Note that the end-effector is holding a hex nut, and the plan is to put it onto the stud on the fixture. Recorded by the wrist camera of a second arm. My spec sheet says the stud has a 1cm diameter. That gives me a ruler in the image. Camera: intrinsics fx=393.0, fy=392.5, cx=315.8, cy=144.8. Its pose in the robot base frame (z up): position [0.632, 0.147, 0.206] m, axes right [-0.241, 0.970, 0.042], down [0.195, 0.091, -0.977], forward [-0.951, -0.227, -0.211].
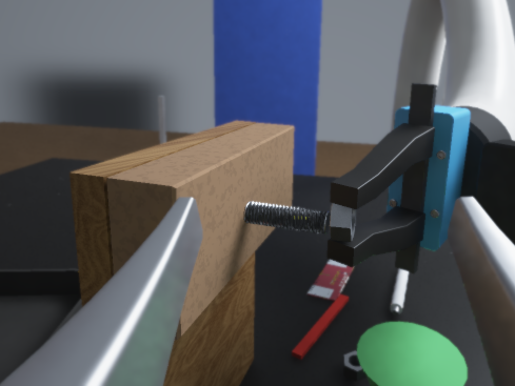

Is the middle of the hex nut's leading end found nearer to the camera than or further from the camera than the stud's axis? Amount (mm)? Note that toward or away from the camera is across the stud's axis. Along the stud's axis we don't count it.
Hard to tell from this view: somewhere between 9.0 mm nearer and 2.0 mm further. I'd look again from closer, or from another side.
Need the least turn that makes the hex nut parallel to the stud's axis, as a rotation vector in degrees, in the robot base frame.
[-2, 0, -1]
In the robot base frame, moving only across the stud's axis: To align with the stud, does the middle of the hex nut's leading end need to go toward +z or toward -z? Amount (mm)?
-z, 2.7 mm
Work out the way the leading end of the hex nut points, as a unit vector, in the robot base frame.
[0.02, -1.00, -0.04]
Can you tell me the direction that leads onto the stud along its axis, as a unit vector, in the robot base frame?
[0.00, -1.00, 0.00]
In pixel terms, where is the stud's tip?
(327, 223)
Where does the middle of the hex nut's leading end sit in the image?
(333, 217)
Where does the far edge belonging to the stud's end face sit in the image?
(329, 223)
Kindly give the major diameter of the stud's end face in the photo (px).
23 px
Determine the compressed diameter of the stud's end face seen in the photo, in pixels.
4 px
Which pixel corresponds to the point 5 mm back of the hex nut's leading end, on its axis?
(345, 218)
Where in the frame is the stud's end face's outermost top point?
(329, 211)
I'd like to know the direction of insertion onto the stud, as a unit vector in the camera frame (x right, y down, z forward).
[-0.97, -0.09, 0.23]
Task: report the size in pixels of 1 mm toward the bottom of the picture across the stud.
2.4
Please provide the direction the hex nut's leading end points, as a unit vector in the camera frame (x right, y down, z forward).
[-0.97, -0.05, 0.22]
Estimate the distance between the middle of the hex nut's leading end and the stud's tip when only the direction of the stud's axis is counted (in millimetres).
2.2 mm
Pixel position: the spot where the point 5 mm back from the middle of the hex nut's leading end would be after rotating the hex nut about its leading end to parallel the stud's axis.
(345, 219)
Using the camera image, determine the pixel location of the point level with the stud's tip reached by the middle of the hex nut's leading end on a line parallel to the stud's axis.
(328, 216)
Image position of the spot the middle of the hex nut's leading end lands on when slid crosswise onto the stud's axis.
(332, 223)
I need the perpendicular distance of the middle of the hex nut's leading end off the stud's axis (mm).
2.7 mm
